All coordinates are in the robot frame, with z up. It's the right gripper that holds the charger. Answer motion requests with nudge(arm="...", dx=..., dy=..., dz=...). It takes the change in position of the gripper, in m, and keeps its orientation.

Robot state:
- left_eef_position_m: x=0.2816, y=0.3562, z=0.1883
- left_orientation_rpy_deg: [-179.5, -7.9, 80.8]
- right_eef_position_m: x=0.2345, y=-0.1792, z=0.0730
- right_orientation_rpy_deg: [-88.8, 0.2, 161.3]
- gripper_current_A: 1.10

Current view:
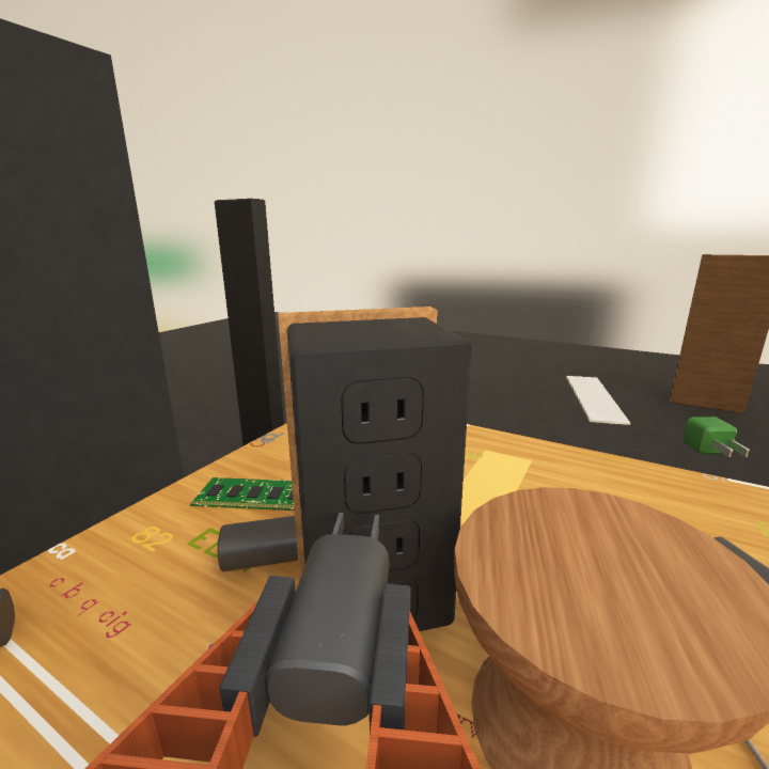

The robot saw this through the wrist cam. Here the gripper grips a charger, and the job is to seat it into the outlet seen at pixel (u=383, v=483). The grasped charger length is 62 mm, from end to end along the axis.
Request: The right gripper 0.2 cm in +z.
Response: nudge(arm="right", dx=0.0000, dy=0.0000, dz=0.0020)
